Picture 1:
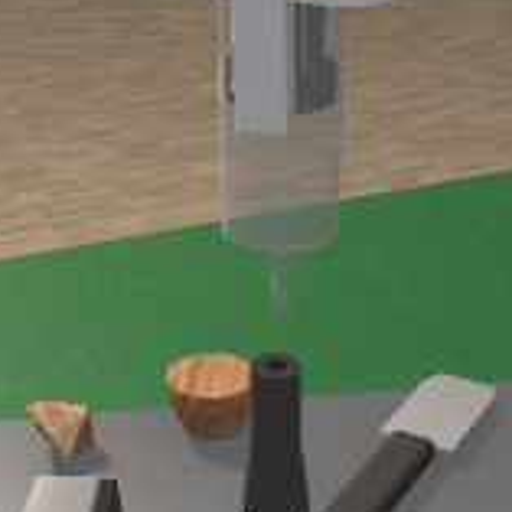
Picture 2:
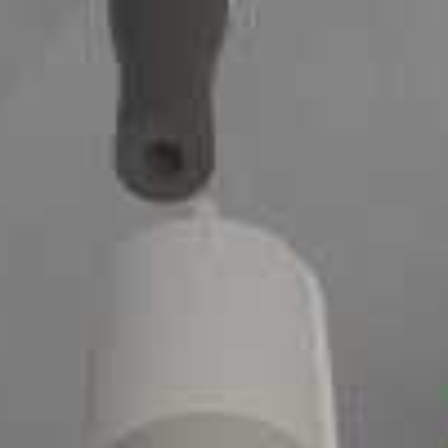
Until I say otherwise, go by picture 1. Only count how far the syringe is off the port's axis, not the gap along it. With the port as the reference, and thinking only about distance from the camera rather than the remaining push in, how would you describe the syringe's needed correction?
Closer to the camera
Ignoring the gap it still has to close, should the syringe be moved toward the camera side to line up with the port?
Yes
